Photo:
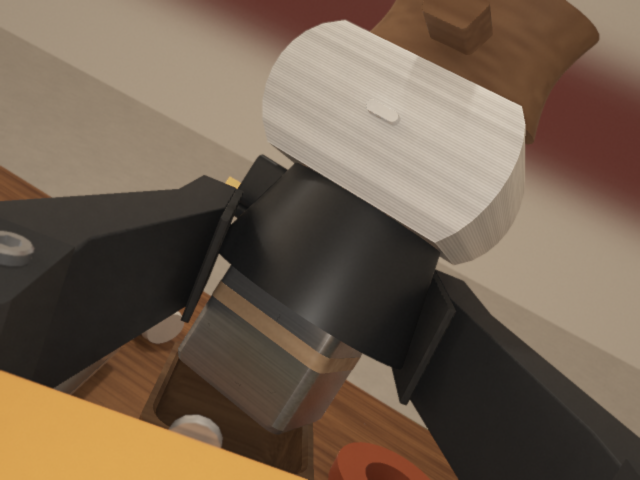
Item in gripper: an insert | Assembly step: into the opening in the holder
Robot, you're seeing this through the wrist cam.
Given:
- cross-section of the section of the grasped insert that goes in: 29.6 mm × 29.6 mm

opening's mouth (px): (238, 405)
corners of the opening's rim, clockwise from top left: (184, 346), (304, 395), (303, 476), (152, 417)
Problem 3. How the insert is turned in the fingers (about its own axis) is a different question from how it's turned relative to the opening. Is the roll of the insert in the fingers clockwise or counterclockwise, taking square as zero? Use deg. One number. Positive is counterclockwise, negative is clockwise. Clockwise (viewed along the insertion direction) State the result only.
-27
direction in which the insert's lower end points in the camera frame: [-0.54, 0.84, 0.02]
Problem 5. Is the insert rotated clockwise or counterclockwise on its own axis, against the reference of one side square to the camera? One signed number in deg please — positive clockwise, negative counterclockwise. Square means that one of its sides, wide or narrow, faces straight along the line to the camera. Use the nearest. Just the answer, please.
18
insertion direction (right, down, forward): [-0.43, 0.87, 0.23]
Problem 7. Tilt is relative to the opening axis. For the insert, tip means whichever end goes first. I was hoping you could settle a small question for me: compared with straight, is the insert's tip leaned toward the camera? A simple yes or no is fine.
Yes
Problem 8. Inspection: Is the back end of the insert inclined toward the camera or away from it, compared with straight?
The back end is inclined 12° away from the camera.
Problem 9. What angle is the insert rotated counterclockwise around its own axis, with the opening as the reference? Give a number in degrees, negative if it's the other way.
-29
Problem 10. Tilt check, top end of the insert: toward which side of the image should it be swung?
Left
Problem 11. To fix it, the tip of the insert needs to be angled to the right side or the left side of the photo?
It needs to be angled to the right side.
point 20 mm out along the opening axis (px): (273, 332)
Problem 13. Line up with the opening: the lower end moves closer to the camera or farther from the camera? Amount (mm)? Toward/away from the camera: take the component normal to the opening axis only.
2.0 mm farther
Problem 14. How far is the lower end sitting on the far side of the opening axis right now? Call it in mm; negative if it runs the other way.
-2.0
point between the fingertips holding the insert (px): (318, 272)
